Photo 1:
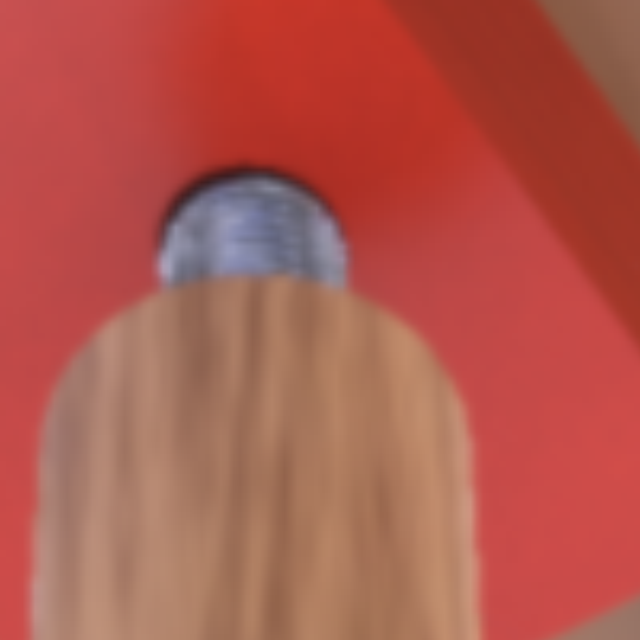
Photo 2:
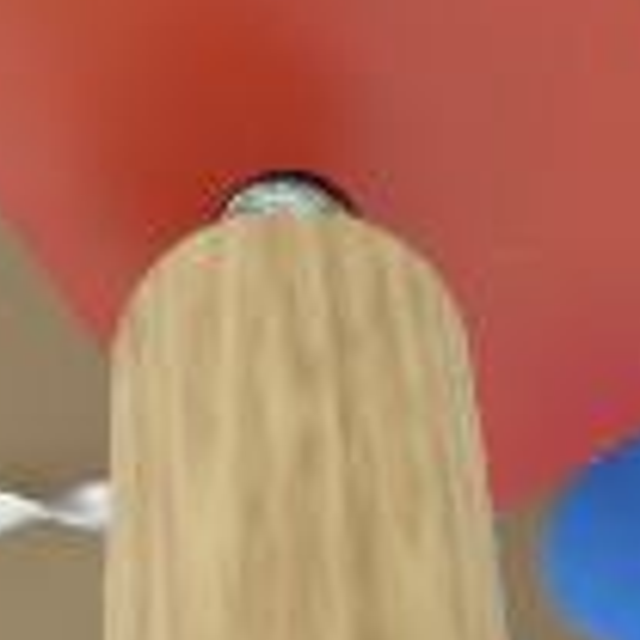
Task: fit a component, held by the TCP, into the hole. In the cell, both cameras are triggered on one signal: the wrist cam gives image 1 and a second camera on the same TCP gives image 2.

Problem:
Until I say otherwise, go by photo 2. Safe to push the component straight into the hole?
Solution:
Not yet. Tilt the component's rear end 6° right and 2° away from the camera, pivoting on its tip. Then push it straight in.

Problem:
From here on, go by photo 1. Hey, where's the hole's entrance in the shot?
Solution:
(251, 251)

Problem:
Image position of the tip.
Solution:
(254, 257)

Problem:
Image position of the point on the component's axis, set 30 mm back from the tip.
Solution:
(255, 572)

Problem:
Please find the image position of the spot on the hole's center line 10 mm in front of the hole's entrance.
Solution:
(230, 345)

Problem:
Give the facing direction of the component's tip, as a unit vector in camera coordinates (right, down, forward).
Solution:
[0.00, -0.62, 0.79]

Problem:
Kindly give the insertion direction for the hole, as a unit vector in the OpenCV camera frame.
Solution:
[0.11, -0.62, 0.78]

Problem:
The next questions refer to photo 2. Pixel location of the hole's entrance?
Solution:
(285, 243)

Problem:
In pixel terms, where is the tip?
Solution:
(283, 246)

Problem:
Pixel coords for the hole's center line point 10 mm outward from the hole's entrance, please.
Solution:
(306, 301)

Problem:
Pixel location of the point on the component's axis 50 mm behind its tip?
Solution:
(302, 616)

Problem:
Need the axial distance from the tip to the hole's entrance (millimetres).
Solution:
0.6 mm

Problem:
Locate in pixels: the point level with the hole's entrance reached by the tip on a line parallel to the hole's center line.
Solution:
(282, 242)

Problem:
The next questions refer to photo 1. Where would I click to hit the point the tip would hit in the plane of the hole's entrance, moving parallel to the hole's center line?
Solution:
(256, 251)
